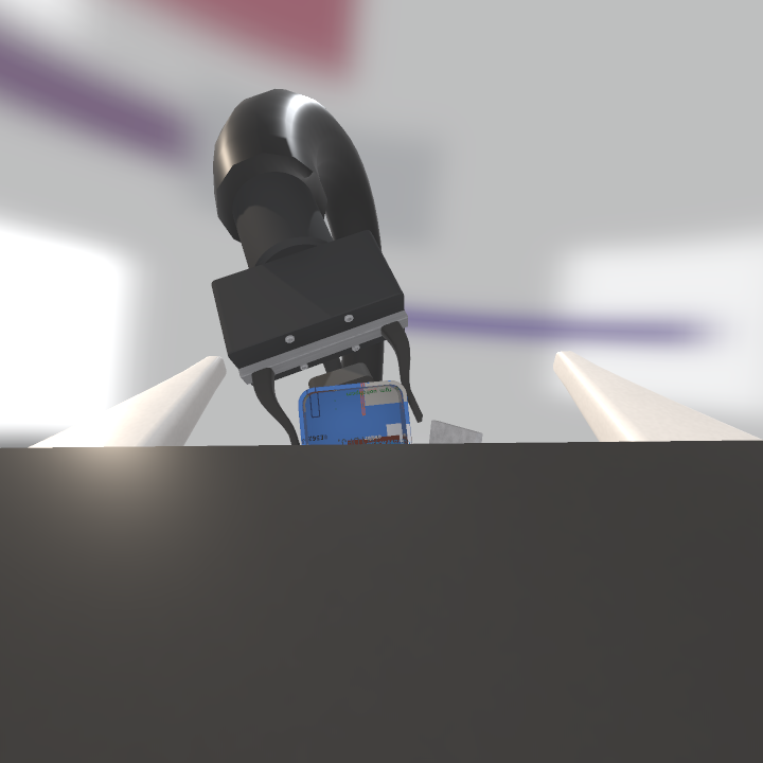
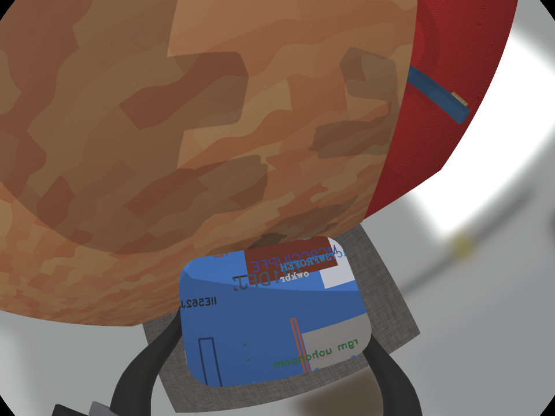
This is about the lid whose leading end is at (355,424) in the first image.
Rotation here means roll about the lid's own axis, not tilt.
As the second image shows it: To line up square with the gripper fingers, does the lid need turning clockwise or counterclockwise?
Clockwise

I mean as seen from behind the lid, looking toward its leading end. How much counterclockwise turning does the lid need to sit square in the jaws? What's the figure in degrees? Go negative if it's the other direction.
-15

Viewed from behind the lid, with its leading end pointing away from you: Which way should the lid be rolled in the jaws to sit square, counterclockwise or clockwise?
Clockwise

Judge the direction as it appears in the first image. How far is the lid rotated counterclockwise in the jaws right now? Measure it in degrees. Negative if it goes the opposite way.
-15
